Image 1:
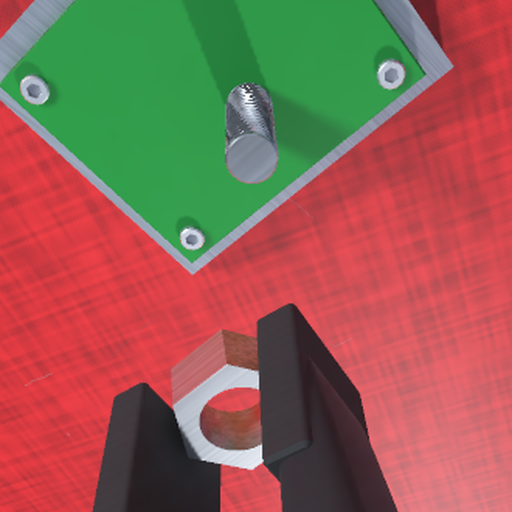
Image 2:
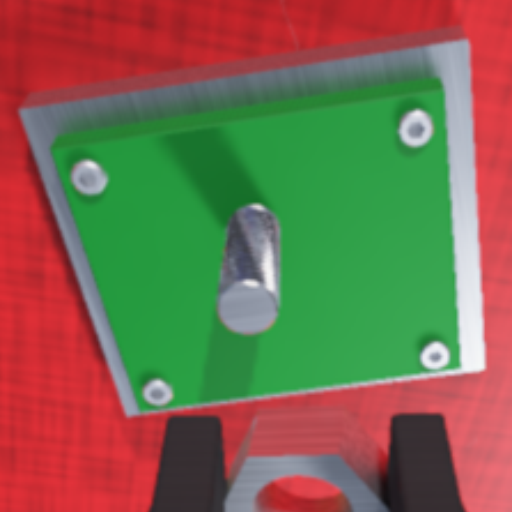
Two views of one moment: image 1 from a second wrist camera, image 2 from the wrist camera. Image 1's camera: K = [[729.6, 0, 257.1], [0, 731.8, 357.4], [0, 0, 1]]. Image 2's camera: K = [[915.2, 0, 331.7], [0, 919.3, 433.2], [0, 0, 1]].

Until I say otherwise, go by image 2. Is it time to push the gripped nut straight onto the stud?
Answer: No. Tilt the gripped nut's rear end 6° right, pivoting on its leading end. Shift the gripped nut 9.2 mm left and 9.0 mm farther from the camera. Then slide it straight on.
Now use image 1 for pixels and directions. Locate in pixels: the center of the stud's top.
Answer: [251, 159]
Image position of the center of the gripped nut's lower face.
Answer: [233, 381]
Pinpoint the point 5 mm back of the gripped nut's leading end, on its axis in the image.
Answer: [237, 403]
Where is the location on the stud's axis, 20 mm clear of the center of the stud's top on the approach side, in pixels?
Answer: [254, 210]
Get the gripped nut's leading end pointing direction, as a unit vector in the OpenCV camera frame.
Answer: [-0.12, -0.57, 0.81]
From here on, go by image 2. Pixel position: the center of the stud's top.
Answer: [247, 309]
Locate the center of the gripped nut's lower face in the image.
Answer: [311, 462]
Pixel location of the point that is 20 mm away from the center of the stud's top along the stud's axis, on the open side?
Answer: [241, 382]
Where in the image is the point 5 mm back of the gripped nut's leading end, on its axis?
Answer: [306, 492]
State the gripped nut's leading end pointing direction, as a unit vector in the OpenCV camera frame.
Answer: [0.08, -0.62, 0.78]
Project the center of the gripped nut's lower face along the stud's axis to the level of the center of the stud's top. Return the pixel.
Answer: [307, 261]
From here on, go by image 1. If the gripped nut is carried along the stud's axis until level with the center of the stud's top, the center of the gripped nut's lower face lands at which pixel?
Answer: [233, 221]
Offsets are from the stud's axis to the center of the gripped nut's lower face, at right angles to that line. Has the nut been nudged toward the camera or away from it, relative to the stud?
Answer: Away from it
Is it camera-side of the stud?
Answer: No.
